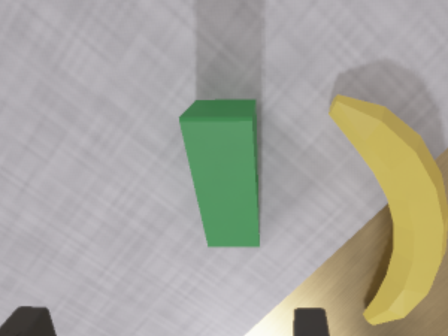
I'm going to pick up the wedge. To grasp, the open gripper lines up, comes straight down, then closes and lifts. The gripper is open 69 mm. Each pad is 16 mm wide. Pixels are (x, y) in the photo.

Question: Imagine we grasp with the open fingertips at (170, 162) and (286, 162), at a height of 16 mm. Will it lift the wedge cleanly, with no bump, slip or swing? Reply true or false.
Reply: true
